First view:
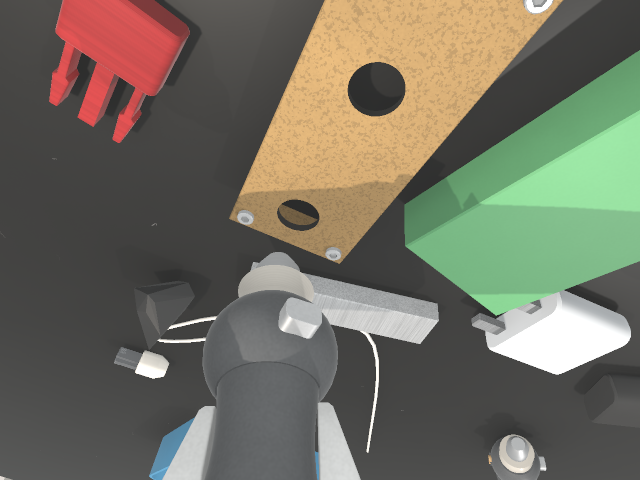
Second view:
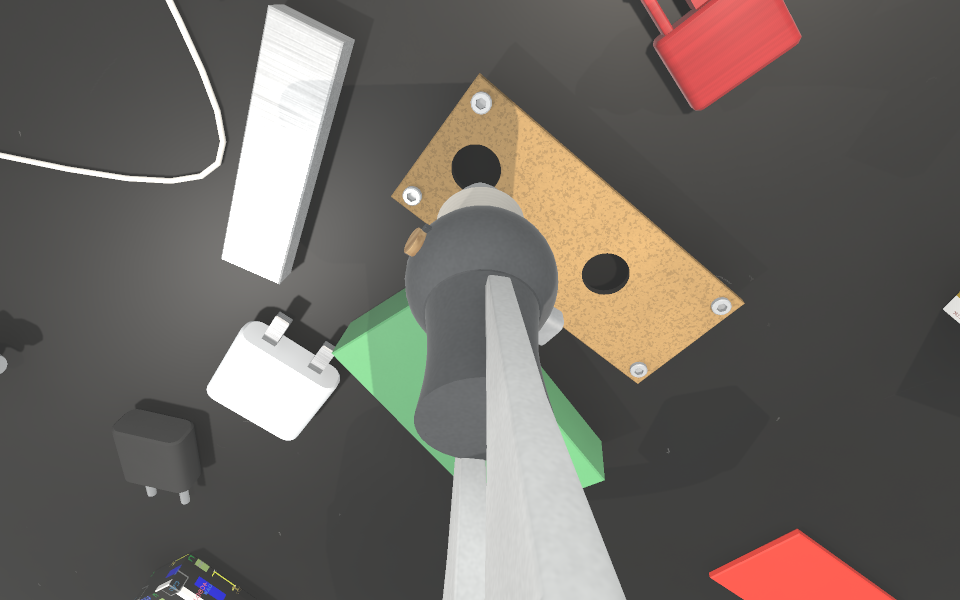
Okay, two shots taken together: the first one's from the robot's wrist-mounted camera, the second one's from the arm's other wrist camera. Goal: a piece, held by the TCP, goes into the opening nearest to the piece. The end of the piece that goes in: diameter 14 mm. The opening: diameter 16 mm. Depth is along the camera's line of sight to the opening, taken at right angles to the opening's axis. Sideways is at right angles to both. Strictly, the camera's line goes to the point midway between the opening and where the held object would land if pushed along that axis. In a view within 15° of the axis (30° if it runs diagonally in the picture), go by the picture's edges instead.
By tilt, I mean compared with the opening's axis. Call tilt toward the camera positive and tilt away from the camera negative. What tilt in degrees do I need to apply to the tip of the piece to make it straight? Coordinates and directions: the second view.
-7°

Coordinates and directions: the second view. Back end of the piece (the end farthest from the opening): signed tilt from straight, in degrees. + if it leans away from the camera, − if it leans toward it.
7°

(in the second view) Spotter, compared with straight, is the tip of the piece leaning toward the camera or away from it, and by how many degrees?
Toward the camera, 7°

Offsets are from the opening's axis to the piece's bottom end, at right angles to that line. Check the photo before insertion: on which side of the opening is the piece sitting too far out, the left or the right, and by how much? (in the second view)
The right, 4.2 mm

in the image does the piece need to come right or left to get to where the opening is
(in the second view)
left

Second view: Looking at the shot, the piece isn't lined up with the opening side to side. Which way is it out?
Right

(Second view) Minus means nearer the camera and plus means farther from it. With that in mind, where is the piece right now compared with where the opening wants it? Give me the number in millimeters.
-2.5 mm

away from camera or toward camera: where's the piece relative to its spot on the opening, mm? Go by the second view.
toward camera, 2.5 mm

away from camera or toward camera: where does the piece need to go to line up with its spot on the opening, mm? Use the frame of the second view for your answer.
away from camera, 2.5 mm

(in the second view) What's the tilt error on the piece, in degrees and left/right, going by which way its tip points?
12° left

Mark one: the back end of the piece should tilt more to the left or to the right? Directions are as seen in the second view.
left
